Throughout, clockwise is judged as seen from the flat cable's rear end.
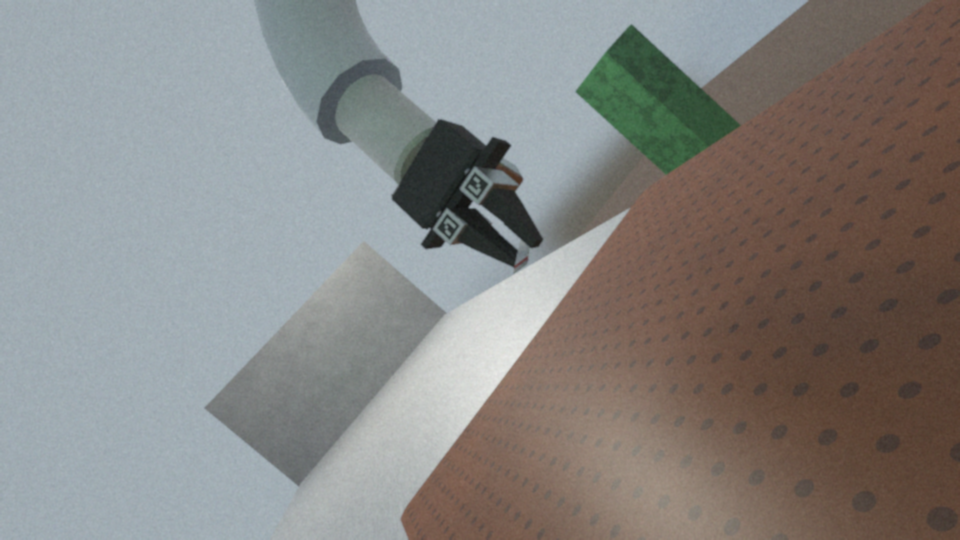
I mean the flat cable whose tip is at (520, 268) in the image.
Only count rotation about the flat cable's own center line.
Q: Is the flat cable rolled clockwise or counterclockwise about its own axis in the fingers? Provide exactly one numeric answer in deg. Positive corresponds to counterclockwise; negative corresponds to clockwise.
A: 13.6

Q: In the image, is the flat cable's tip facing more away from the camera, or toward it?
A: Toward
